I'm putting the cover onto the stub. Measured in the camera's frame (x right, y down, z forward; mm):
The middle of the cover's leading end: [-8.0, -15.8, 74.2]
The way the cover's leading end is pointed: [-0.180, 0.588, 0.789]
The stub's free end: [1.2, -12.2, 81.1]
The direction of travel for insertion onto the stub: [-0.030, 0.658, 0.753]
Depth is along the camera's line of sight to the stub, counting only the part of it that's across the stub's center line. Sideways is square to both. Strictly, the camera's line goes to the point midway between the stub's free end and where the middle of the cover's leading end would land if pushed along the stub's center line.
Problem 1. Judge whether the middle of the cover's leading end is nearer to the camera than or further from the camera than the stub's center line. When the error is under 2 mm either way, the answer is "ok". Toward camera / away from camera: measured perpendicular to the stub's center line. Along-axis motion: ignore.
ok
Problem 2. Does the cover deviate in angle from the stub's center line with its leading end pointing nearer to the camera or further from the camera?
Further
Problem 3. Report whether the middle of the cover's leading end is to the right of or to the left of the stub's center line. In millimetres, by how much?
Left, 9 mm
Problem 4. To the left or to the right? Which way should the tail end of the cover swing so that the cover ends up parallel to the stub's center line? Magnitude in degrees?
Left, 8.5 degrees
